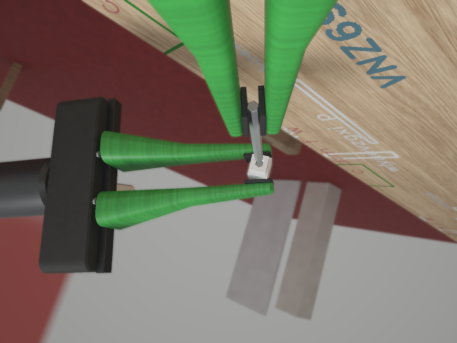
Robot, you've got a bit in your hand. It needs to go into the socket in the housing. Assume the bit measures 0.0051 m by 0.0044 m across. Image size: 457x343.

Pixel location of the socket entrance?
(259, 163)
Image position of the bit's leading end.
(258, 158)
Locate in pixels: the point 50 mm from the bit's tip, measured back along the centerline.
(255, 129)
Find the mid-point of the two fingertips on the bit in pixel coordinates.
(254, 122)
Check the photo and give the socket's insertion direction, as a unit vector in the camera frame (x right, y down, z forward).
[0.10, 0.24, 0.96]
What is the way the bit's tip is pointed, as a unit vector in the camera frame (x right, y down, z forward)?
[0.10, 0.24, 0.96]
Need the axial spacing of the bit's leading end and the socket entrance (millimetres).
14.7 mm
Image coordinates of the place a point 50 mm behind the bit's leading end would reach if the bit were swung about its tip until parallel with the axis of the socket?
(255, 129)
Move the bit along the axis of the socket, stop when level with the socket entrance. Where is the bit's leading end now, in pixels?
(259, 164)
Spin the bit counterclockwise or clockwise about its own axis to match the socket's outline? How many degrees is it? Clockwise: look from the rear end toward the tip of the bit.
Unclear from this view: somewhere between 4 deg clockwise and 27 deg counterclockwise. I'd look again from closer, or from another side.
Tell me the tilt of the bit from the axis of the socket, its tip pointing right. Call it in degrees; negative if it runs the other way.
0
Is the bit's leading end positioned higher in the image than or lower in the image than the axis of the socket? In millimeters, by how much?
lower, 1.2 mm
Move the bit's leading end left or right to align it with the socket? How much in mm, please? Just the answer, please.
left, 0.1 mm
